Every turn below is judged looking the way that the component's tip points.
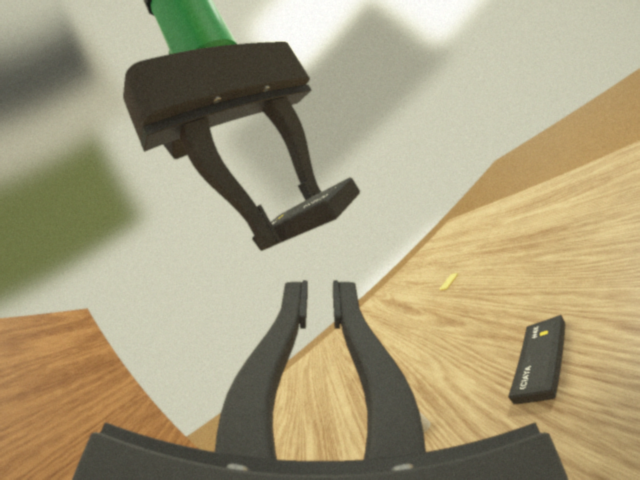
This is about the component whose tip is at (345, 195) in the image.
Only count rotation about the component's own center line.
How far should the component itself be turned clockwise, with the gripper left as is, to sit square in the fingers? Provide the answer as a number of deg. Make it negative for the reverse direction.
-7

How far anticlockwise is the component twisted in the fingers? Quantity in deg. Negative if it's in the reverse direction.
-7
